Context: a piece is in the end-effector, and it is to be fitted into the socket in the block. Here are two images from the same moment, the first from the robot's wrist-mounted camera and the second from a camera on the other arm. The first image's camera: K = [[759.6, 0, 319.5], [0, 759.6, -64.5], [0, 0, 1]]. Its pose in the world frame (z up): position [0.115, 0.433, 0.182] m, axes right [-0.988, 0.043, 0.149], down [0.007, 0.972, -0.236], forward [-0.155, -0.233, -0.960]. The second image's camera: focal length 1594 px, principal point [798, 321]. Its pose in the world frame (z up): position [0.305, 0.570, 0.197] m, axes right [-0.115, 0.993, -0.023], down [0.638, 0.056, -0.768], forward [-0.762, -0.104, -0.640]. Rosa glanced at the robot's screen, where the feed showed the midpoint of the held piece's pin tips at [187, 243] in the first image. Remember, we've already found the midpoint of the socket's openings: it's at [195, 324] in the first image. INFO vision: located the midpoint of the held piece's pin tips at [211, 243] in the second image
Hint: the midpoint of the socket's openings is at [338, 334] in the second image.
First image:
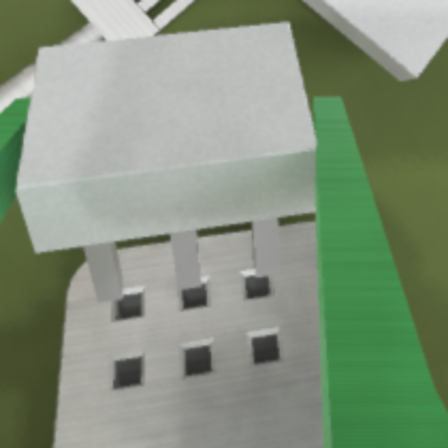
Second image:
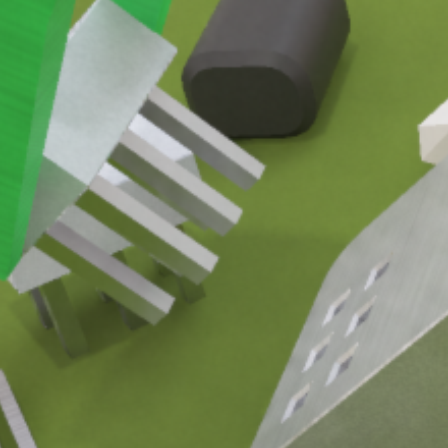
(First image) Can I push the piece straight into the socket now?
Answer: Yes. It's lined up and straight, so slide it straight in.

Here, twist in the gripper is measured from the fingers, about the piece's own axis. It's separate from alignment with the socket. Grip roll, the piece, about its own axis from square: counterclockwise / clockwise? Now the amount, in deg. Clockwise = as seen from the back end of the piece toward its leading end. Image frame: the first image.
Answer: 9° counterclockwise

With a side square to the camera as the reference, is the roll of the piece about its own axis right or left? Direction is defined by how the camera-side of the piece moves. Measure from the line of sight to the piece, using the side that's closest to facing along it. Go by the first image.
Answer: left
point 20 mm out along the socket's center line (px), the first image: [188, 260]
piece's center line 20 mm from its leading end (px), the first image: [177, 163]
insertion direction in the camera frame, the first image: [-0.03, 0.82, 0.57]
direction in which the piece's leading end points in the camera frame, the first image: [-0.03, 0.82, 0.57]
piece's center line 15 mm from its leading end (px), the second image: [128, 185]
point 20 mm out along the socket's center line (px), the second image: [236, 262]
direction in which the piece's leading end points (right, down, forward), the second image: [0.69, 0.57, 0.45]
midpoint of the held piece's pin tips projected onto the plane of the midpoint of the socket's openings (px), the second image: [339, 334]
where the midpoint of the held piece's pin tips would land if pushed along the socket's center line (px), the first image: [196, 324]

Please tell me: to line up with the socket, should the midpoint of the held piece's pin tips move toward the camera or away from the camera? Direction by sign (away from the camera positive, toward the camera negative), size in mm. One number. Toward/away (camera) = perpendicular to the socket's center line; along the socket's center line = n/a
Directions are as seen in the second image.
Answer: -0.1
